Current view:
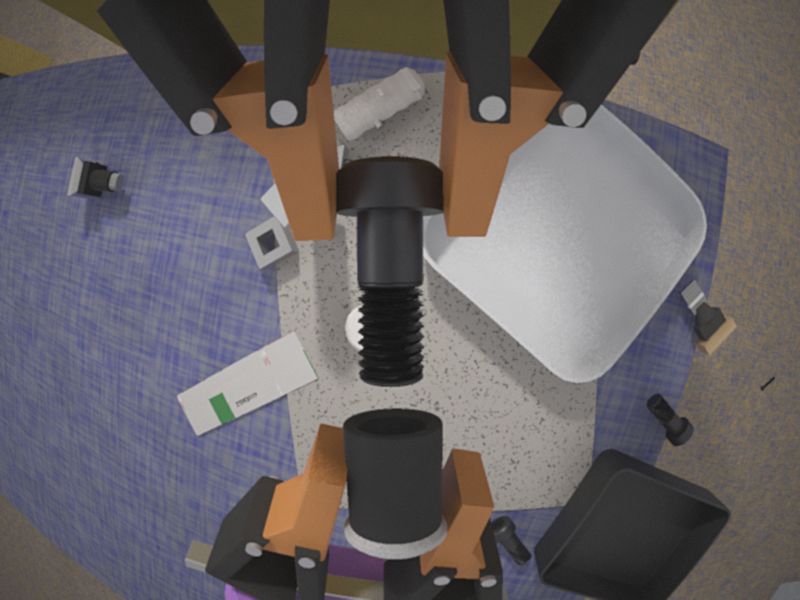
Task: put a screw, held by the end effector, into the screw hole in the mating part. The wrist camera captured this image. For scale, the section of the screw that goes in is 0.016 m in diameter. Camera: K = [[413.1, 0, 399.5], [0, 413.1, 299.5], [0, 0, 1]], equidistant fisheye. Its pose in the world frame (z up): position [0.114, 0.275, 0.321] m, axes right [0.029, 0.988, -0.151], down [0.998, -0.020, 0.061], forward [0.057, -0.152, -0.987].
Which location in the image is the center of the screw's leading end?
[391, 377]
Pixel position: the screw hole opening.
[392, 421]
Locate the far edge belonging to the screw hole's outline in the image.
[392, 411]
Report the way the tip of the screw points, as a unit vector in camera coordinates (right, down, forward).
[0.01, 0.99, 0.11]
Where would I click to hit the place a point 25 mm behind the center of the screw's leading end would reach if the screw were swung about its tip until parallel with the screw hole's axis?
[388, 273]
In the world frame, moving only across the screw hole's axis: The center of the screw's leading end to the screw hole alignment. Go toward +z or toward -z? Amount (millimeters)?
-z, 0.3 mm
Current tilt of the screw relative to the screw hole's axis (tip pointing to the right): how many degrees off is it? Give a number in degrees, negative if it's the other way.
-1
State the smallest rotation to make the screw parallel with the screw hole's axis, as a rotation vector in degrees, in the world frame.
[0, -5, 2]
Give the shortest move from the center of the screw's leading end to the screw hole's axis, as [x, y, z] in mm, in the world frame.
[0.0, -0.1, -0.3]
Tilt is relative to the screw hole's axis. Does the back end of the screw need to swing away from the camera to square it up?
Yes
